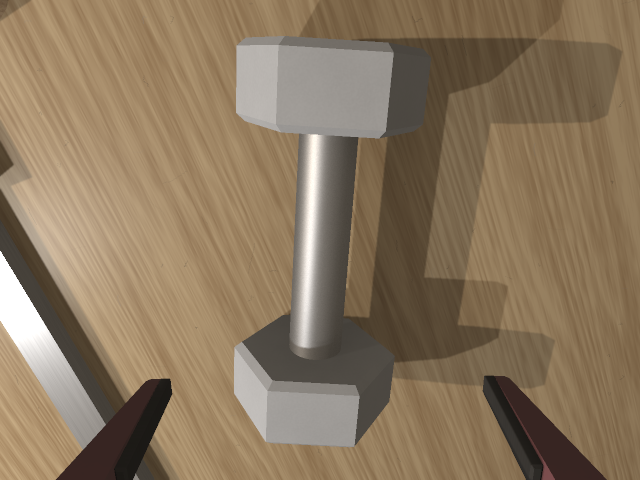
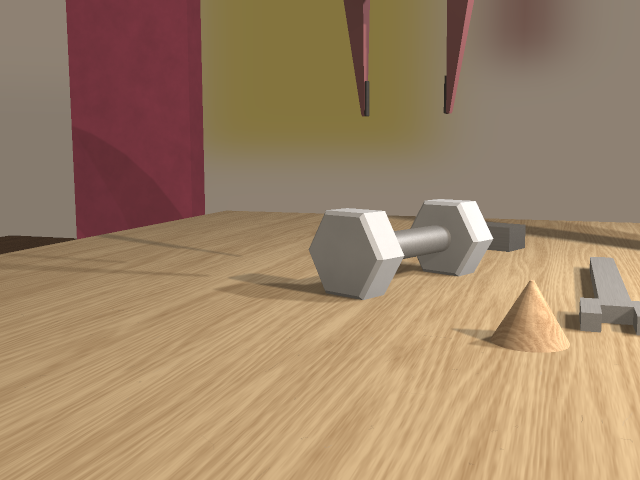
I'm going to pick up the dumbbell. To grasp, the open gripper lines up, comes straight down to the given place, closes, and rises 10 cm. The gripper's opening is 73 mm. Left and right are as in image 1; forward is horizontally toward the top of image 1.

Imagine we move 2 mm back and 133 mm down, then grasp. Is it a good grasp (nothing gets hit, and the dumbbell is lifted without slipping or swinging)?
Yes
